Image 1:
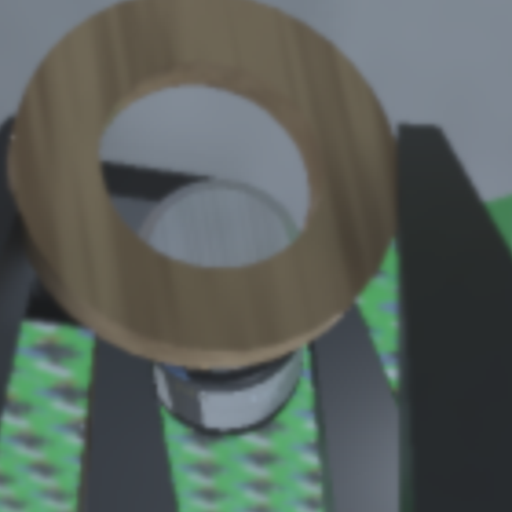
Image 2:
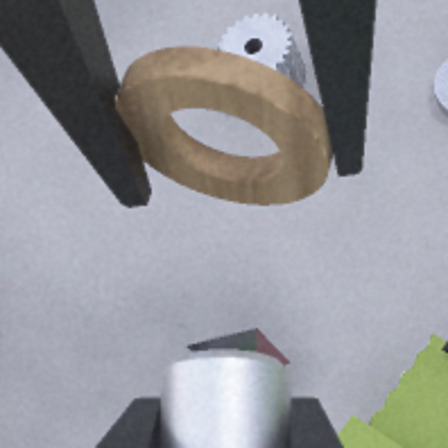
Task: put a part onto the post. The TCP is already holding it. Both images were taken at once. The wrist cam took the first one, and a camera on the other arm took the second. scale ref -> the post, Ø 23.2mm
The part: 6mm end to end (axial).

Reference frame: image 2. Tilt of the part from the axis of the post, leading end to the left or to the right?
Left
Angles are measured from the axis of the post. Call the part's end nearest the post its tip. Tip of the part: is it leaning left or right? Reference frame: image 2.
Left.
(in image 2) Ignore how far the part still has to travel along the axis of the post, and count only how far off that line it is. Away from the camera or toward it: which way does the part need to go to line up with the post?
away
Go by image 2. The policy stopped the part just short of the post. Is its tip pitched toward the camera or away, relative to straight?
Its tip is pitched toward the camera.
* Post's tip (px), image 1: (219, 257)
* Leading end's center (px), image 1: (202, 183)
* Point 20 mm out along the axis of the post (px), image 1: (216, 213)
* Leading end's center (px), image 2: (221, 147)
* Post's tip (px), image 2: (227, 364)
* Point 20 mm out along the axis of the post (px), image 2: (228, 259)
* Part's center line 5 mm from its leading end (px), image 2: (227, 124)
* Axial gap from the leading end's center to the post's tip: 41.0 mm
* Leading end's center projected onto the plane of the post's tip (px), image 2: (217, 360)
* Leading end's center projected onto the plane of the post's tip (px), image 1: (210, 278)
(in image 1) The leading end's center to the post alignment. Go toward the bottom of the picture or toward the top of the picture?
Up
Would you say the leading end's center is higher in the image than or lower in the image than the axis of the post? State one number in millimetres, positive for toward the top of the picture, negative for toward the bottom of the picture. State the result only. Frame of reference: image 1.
-3.0
